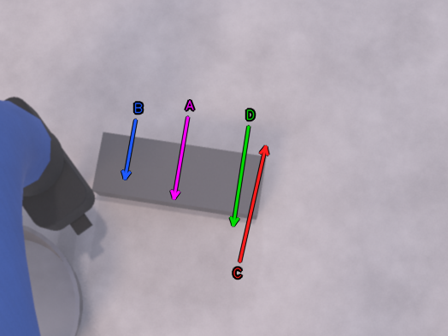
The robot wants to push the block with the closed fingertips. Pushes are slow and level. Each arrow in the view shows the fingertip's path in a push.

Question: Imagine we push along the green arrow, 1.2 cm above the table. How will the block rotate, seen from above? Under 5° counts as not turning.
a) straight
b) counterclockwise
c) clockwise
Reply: c

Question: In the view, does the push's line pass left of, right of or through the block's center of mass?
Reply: Right of it

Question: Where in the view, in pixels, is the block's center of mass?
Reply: (181, 176)

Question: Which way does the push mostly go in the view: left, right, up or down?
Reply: down
